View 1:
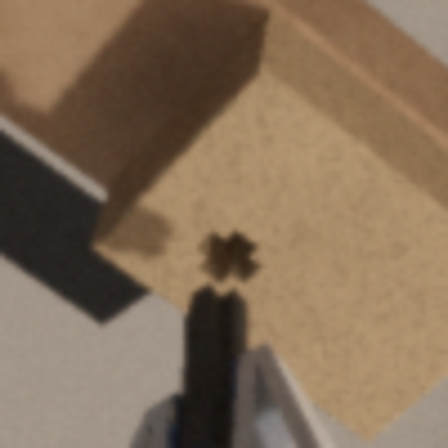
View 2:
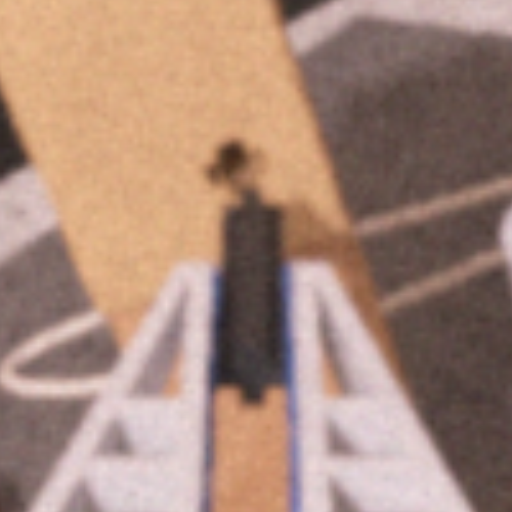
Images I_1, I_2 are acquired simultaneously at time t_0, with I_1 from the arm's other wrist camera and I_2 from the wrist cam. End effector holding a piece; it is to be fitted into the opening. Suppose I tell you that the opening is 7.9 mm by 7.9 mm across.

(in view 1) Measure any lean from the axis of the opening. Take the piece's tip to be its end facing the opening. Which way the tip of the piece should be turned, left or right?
It should be turned to the right.

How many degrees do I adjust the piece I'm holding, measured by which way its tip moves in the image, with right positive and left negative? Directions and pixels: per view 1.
4°

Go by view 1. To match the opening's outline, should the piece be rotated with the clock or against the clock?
against

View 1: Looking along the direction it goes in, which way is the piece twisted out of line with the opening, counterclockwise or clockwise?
It's twisted 18° clockwise out of line.

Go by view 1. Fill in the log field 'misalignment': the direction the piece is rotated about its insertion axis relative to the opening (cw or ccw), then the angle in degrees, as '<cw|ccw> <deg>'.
cw 18

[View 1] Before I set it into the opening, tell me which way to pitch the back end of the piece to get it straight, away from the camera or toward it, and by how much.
Away from the camera by 7°

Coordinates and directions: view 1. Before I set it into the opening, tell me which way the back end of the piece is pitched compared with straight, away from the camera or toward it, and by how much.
Toward the camera by 7°
